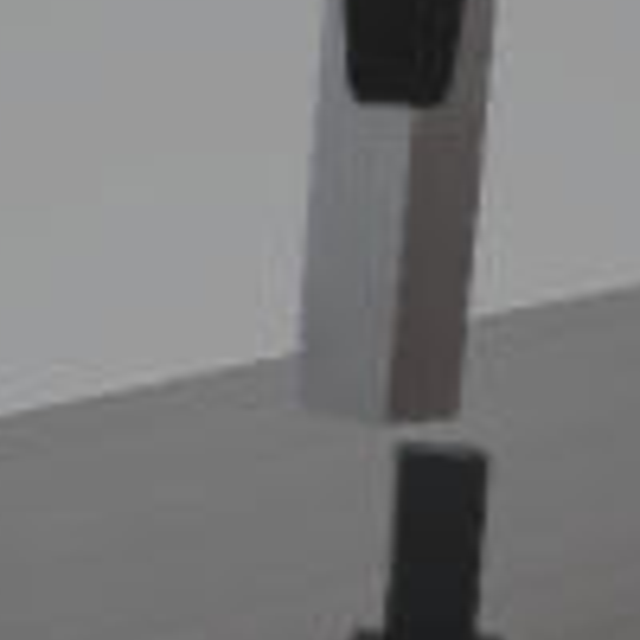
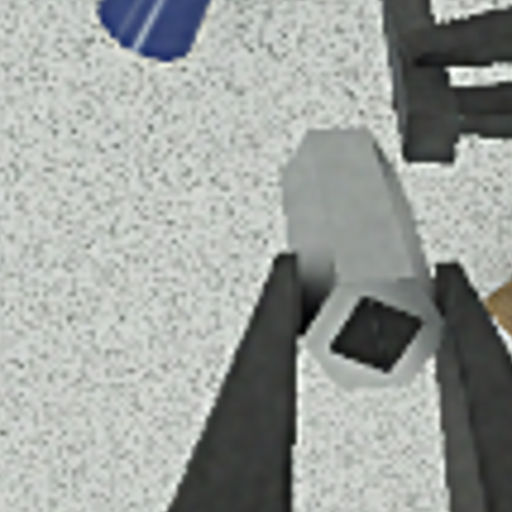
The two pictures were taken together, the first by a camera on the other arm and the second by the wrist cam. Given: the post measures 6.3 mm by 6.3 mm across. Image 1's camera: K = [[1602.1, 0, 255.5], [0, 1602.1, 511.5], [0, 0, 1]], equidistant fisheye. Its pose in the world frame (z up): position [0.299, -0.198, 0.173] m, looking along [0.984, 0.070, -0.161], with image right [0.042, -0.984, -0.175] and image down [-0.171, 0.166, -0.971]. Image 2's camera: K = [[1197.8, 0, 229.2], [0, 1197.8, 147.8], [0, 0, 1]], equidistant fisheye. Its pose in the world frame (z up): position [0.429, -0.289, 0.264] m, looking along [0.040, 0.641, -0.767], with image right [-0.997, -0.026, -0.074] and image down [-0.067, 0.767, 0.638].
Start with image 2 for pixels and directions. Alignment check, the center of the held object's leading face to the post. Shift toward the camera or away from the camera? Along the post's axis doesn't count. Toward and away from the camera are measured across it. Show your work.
Image 2: leading end at (338, 174), post at (431, 138)
Image 1: leading end at (373, 408), post at (441, 449)
Let g be the gap along the axis, d the offset away from image 2's camera, and s the offset to the right in image 2
s ≈ -11.1 mm
In image 2 it looks 2.0 mm out along the axis: 0.45 g + 0.89 d + 0.08 s = 2.0
In image 1 it looks 2.8 mm out along the axis: 0.99 g - 0.04 d - 0.12 s = 2.8
Solving: g = 1.6 mm, d = 2.4 mm
Answer: toward
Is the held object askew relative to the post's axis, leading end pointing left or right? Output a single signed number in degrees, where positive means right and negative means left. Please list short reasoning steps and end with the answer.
Leading end at (338, 174)
30 mm back along its center line: (372, 318)
If it were straight, that would be at (342, 324)
The difference has a component of 30.7 px right
At about 10.68 px/mm, that's 30.7 / 10.68 = 2.9 mm
Its back end leans asin(2.9 / 30) = 6° that way, so its leading end points left
Answer: -6
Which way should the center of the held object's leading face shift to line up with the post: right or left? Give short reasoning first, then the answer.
Leading end at (338, 174), post at (431, 138)
Gap along the axis ≈ 1.5 mm
Pushed straight on, it lands at (337, 168)
Its miss has a component of 96.1 px left
Scale that way ≈ 8.63 px/mm
Offset = 96.1 / 8.63 = 11.1 mm
Answer: right
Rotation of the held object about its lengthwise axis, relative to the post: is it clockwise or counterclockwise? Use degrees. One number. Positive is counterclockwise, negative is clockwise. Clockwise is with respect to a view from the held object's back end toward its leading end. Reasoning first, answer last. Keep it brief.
Across its leading end, its midline runs from (292, 153) to (382, 194)
Matched to the post, that would run from (286, 173) to (389, 175)
So it's rolled about 25° clockwise
Answer: -25
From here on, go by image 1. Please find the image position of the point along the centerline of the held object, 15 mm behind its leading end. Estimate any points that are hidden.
(390, 214)
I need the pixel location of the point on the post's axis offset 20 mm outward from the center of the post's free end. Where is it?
(459, 166)
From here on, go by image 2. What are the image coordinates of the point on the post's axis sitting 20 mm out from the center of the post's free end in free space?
(447, 226)
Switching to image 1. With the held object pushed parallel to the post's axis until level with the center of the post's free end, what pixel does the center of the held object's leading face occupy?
(372, 428)
